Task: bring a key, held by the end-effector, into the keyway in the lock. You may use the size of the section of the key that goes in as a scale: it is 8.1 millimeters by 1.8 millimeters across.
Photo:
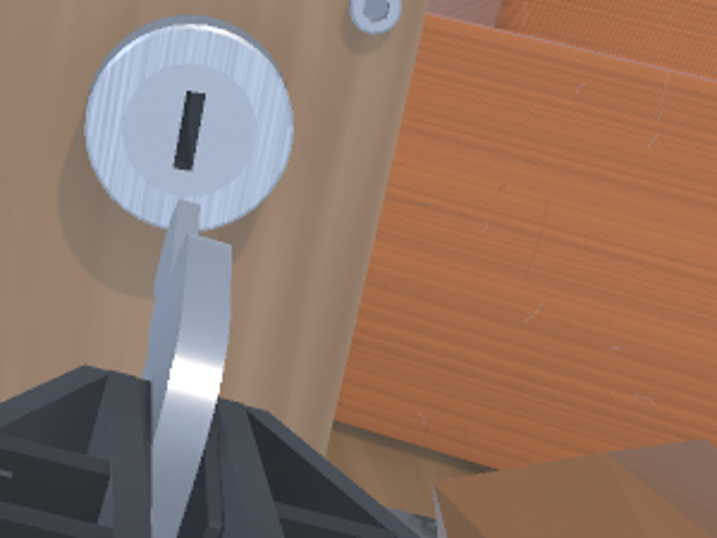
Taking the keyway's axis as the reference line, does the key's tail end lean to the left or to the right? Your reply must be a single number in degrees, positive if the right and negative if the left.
-3
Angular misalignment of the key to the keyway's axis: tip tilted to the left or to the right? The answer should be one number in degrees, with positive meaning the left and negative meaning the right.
-3
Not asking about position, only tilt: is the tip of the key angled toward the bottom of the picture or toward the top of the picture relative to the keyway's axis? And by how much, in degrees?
4° up
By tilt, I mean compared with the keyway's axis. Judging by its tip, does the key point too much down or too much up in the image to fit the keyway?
up
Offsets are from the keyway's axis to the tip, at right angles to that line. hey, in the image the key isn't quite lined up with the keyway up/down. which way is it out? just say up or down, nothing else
up
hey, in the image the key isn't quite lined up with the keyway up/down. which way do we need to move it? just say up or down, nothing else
down
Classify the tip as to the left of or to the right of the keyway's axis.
Left
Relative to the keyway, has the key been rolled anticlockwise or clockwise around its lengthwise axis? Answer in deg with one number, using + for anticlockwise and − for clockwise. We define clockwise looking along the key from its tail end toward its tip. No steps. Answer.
-5
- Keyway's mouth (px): [189, 131]
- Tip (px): [177, 234]
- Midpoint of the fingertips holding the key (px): [149, 478]
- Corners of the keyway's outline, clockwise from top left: [186, 90], [206, 93], [191, 171], [172, 168]
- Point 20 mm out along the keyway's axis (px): [192, 179]
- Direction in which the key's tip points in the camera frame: [0.05, -0.48, 0.87]
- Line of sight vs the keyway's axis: 13°
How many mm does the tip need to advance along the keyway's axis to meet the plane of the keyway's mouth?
Can't tell exactly from nearly end-on: probably 35 to 56 mm. A look from the side would help.
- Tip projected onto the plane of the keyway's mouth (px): [173, 109]
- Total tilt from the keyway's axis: 5°
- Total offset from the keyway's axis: 3 mm
